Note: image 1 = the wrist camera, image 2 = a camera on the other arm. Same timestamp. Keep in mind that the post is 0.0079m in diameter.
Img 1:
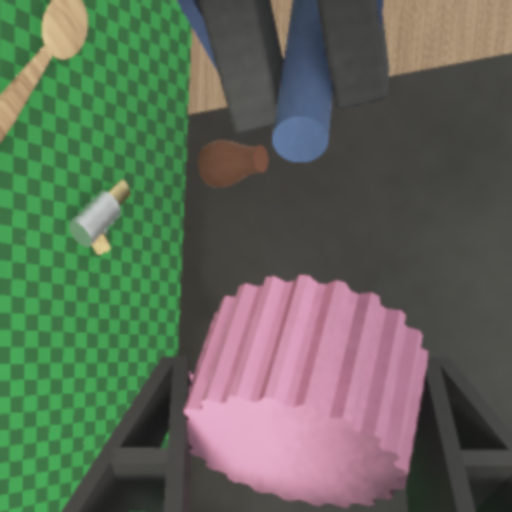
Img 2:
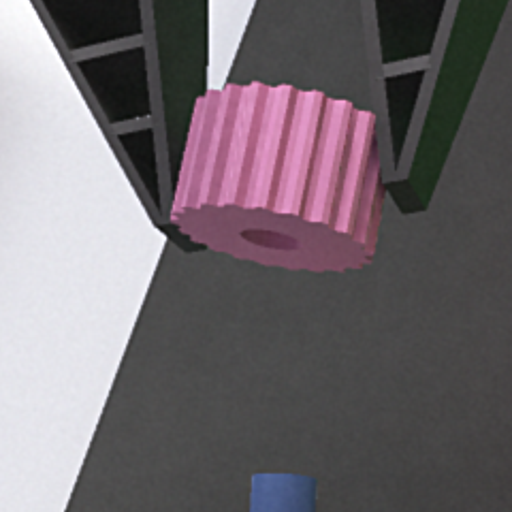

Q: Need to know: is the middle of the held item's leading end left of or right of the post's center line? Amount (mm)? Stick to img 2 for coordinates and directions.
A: 3.6 mm left
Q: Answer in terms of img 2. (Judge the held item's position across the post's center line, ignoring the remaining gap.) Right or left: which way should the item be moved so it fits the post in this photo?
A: right
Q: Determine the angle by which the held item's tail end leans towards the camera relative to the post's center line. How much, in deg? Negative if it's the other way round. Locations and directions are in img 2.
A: 2
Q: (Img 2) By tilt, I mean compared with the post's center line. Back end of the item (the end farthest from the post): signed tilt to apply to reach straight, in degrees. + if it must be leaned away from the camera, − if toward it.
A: 2°
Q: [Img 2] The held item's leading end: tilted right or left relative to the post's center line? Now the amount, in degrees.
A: 8° left
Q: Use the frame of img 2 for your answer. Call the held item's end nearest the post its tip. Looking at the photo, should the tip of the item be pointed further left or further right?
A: It should be pointed further right.
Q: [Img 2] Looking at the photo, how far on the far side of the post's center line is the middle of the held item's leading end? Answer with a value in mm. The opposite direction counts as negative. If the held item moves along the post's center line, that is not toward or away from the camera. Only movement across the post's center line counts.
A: 5.3
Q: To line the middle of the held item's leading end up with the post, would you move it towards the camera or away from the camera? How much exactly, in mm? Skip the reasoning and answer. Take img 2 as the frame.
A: 5.3 mm towards
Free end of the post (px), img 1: (300, 140)
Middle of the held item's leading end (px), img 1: (316, 347)
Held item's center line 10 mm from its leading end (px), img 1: (298, 416)
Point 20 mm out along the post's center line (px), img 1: (287, 249)
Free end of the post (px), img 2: (284, 478)
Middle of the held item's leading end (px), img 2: (271, 239)
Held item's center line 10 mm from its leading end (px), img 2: (286, 167)
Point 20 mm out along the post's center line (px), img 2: (294, 318)
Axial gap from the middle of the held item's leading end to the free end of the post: 31.7 mm
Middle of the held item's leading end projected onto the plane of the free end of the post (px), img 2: (254, 481)
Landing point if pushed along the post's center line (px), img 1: (332, 165)
